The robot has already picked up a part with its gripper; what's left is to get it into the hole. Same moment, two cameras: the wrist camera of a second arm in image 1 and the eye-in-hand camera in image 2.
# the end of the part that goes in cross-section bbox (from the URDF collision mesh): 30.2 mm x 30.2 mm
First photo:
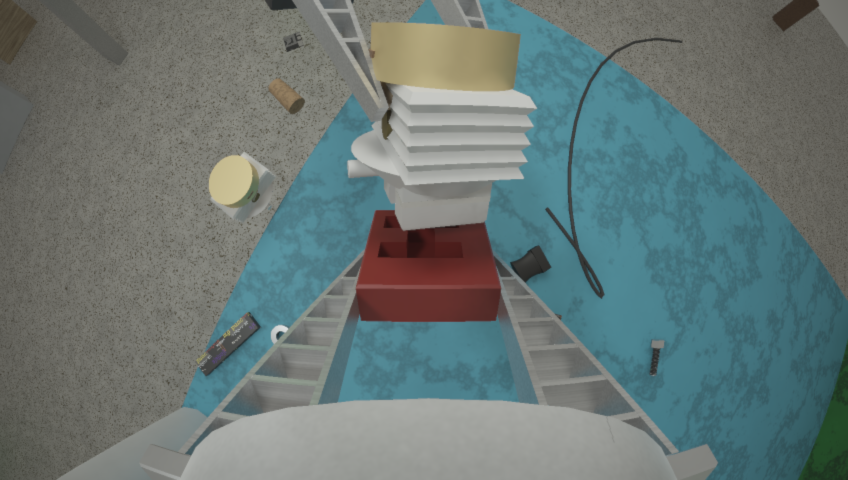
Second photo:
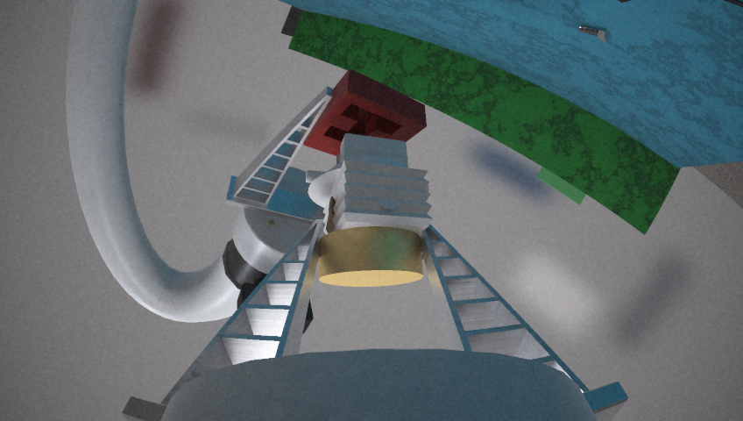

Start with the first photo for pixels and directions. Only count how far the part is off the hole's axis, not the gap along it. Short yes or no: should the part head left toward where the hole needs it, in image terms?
Yes
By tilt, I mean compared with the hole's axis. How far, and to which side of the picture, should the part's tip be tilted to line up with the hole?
4° to the right
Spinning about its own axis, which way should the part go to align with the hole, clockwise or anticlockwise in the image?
It should go clockwise.
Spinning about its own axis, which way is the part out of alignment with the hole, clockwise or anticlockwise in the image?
It's out anticlockwise.
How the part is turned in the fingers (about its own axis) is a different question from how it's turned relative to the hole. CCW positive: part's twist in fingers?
-16°
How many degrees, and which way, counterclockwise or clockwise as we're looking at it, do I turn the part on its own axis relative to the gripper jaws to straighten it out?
16 degrees counterclockwise
